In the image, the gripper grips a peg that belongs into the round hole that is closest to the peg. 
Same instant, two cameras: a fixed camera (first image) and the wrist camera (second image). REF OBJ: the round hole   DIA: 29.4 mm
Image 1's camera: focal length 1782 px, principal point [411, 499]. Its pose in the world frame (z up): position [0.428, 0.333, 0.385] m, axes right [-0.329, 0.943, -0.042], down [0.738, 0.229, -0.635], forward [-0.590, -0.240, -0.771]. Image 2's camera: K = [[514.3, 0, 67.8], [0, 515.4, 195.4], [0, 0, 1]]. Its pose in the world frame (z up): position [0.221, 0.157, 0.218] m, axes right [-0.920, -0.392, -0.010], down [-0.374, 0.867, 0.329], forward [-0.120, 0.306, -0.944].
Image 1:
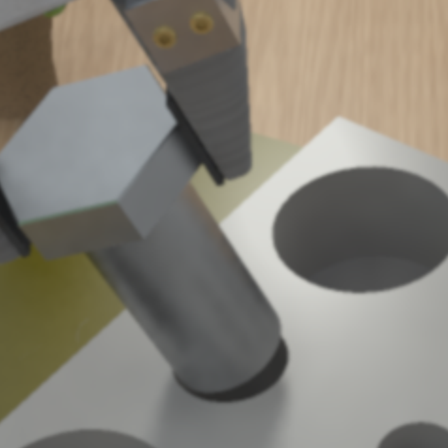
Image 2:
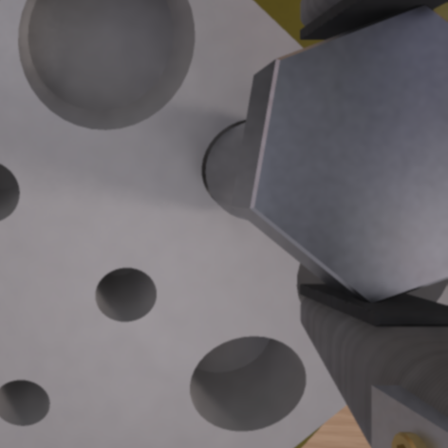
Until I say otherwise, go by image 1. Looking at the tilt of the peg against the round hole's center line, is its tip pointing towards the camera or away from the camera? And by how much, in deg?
0°
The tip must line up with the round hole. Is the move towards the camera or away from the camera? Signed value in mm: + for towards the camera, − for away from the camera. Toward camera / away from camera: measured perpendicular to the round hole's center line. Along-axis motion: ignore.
-0.2
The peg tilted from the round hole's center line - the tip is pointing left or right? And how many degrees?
Right, 19°
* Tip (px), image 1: [227, 344]
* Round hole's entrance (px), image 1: [230, 359]
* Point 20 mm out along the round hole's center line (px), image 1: [220, 301]
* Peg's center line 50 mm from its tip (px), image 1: [131, 210]
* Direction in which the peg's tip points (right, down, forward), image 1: [0.35, 0.54, 0.76]
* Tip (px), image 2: [255, 171]
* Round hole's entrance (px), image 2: [250, 166]
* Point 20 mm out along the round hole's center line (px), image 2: [274, 187]
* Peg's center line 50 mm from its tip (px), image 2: [332, 162]
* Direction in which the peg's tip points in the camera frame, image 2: [0.06, -0.01, 1.00]
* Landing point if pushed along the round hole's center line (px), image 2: [249, 166]
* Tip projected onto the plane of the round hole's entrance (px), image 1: [230, 359]
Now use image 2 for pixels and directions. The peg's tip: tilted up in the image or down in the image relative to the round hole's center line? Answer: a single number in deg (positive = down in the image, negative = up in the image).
19
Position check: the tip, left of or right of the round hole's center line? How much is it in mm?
Left, 0.2 mm
